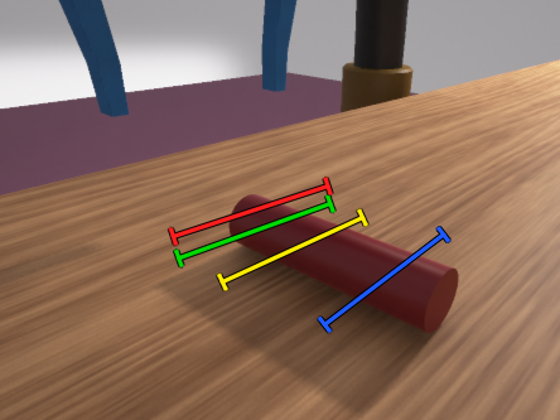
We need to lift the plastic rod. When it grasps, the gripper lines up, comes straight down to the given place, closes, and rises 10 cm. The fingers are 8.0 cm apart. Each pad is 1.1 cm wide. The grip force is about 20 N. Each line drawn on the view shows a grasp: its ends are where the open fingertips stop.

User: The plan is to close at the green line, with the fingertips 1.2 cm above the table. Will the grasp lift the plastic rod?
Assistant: Yes.
